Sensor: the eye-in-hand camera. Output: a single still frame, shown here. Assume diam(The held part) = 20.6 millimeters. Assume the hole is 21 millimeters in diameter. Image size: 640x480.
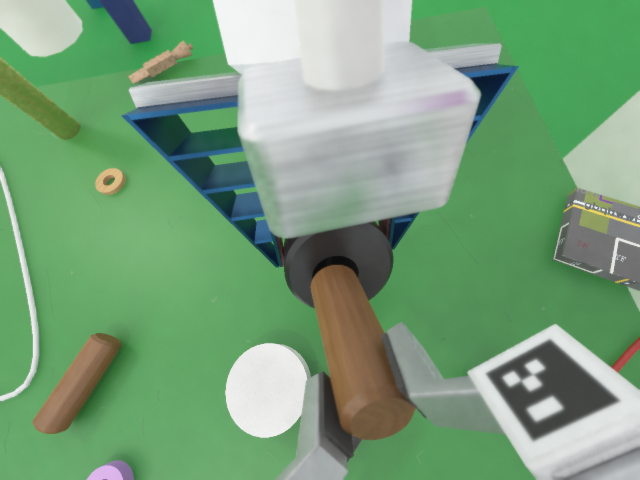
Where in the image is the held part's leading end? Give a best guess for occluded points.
(333, 282)
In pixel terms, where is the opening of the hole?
(335, 276)
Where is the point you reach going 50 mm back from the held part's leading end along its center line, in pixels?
(369, 383)
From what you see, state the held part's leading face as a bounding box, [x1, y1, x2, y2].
[314, 266, 351, 298]
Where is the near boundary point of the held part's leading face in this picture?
(329, 267)
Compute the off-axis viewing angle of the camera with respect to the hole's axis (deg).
37°
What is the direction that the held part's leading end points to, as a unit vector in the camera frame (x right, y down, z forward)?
[-0.16, -0.44, 0.88]
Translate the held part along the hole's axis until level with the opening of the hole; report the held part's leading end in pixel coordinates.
(332, 278)
